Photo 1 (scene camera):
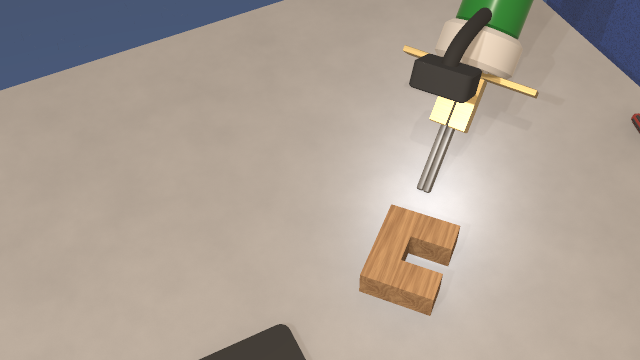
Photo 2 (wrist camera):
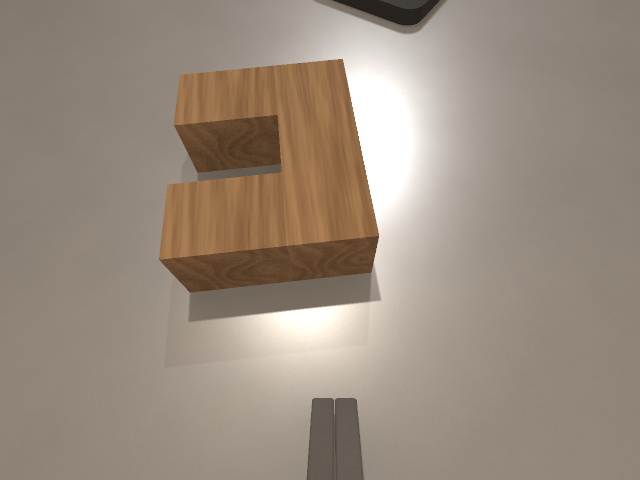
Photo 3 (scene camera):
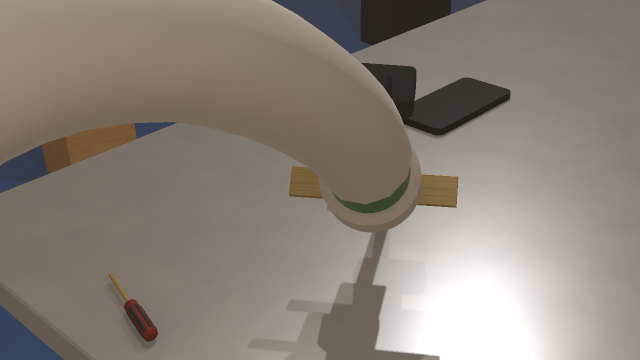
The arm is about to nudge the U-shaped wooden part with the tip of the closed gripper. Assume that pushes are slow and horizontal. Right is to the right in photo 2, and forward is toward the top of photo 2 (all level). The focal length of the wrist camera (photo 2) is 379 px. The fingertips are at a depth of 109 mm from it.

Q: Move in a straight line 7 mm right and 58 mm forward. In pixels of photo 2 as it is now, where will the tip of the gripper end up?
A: (351, 235)

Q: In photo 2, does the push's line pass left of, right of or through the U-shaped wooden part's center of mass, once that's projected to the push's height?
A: Right of it

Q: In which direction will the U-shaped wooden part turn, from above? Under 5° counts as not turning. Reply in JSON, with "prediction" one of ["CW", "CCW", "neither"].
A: {"prediction": "CCW"}

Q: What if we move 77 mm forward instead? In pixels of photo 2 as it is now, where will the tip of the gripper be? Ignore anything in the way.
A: (330, 191)
